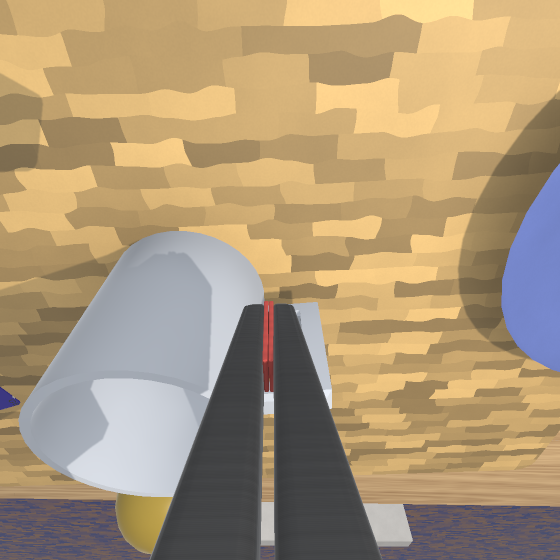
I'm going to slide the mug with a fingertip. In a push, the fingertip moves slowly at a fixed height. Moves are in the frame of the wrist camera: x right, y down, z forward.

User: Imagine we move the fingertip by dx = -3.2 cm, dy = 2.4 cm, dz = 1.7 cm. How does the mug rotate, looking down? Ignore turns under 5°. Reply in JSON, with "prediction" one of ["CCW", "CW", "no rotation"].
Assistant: {"prediction": "CCW"}

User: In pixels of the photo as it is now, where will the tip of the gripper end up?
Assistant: (172, 385)
